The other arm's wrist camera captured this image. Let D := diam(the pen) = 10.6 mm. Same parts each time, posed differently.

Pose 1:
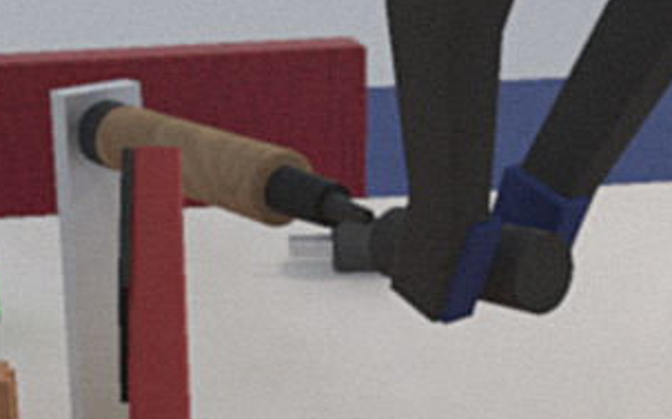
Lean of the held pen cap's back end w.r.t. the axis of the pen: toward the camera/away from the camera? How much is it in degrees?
toward, 3.6°
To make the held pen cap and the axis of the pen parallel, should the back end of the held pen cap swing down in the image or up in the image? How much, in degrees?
down, 4.6°
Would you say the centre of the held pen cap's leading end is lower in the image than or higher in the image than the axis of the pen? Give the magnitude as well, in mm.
lower, 2.9 mm
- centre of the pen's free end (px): (368, 217)
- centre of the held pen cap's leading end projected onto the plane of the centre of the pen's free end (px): (374, 235)

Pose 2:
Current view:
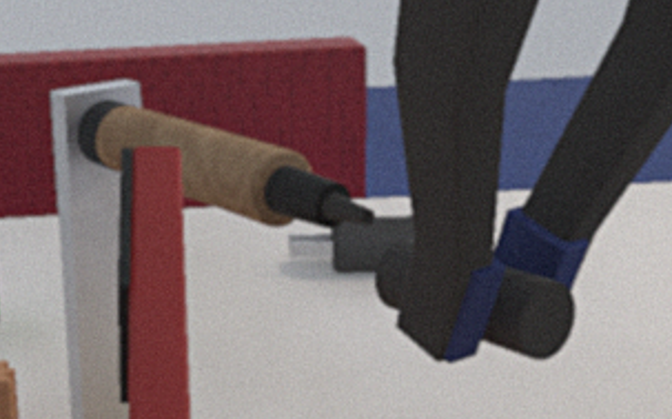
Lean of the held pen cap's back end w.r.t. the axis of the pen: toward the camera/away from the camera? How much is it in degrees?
toward, 0.9°
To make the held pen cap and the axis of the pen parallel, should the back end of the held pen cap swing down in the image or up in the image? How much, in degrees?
down, 1.6°
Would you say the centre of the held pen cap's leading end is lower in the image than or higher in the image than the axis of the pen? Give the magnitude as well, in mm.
lower, 8.4 mm
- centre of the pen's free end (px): (368, 217)
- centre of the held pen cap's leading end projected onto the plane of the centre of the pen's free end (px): (391, 270)
